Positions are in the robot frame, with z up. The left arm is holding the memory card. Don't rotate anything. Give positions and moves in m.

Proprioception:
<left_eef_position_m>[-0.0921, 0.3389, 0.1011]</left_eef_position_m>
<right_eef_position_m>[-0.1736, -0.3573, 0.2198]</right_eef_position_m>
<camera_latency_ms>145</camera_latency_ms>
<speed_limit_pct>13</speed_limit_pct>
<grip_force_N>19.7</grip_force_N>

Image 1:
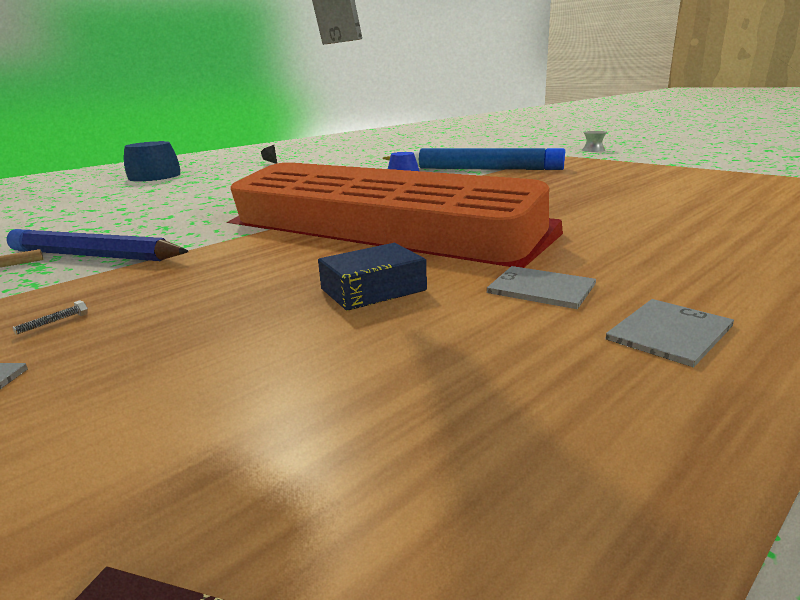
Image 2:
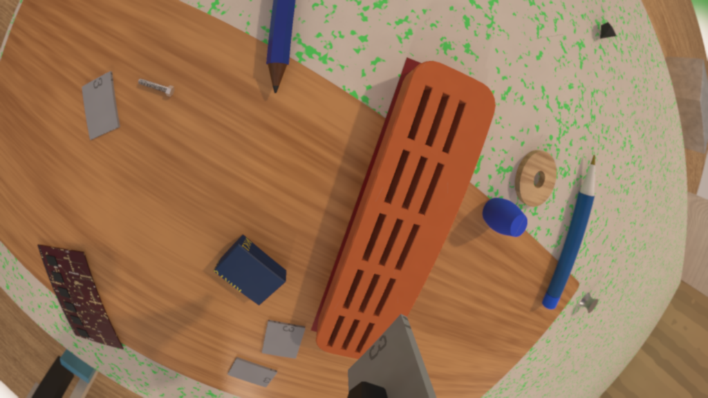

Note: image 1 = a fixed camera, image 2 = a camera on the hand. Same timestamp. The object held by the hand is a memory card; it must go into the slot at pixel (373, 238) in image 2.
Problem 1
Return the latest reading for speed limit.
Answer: 13%
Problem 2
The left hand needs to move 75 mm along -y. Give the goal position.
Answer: [-0.0921, 0.2639, 0.1011]
